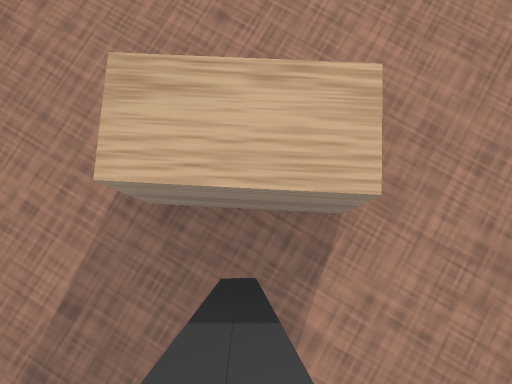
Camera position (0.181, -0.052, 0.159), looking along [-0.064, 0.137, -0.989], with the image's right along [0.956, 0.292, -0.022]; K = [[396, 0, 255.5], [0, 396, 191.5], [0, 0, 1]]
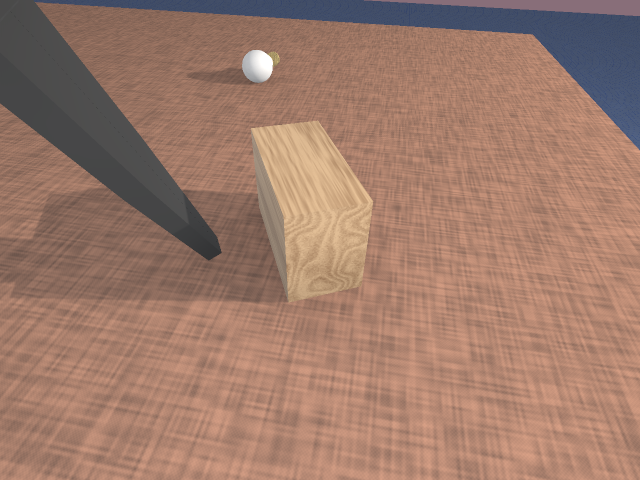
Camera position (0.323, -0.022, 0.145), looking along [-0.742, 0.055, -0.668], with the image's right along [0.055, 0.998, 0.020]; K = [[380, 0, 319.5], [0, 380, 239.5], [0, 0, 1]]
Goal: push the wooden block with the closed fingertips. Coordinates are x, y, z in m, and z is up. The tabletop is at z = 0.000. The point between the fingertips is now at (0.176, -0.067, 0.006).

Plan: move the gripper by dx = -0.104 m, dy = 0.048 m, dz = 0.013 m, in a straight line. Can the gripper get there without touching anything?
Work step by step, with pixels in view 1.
Path of the gripper's tip: (239, 285) to (12, 82)
Height above the table: 0.006 m to 0.019 m
After 0.043 m, a finger hits the wooden block at (168, 200).
Answer: No.

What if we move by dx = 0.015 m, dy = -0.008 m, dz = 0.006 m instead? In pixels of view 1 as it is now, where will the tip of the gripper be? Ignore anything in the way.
(272, 321)
